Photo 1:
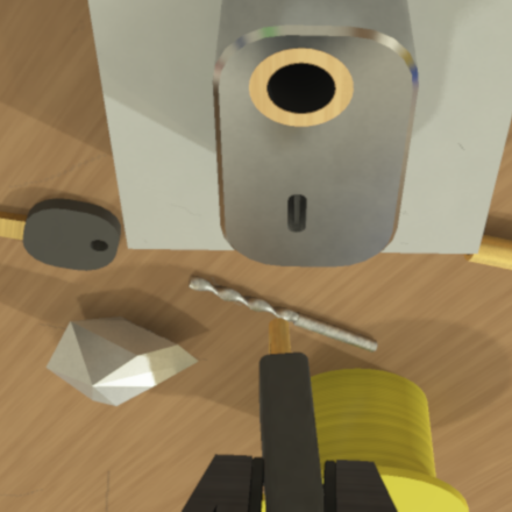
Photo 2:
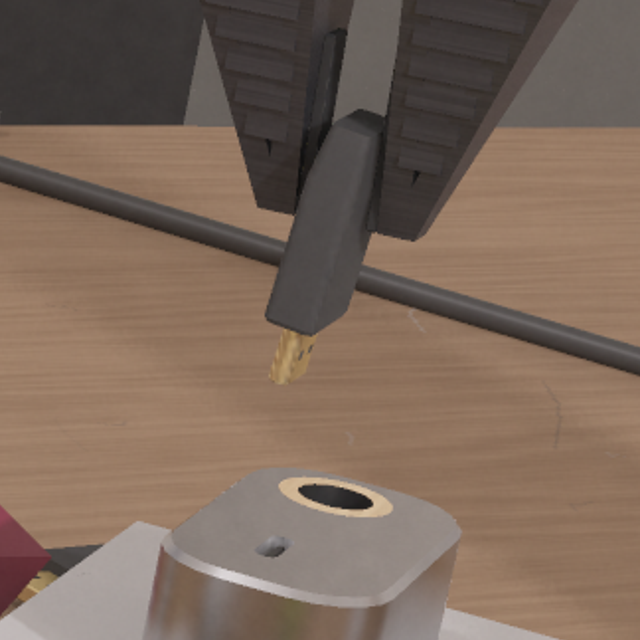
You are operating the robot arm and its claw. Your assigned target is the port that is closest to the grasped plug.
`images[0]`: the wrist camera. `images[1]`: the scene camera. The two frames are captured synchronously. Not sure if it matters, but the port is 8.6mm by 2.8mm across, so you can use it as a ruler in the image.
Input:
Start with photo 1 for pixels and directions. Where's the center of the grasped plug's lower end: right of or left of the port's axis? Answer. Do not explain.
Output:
left

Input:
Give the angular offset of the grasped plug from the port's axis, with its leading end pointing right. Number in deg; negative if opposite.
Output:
-6

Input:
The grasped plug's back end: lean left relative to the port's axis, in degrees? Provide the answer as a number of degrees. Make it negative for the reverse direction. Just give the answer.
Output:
-6

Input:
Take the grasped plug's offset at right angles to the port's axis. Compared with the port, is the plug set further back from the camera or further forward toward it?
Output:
Further back

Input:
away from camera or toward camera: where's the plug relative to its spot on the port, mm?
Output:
away from camera, 1 mm
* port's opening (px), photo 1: (297, 213)
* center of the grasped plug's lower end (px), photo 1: (278, 334)
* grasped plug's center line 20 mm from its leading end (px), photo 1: (291, 488)
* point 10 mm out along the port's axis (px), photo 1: (296, 269)
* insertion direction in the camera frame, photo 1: [0.00, -0.65, 0.76]
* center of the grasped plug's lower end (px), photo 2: (286, 376)
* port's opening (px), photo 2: (274, 546)
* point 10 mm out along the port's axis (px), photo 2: (292, 462)
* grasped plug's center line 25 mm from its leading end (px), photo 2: (353, 163)
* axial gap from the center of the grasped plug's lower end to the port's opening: 20 mm
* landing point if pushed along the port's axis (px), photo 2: (251, 543)
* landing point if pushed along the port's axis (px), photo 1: (280, 218)
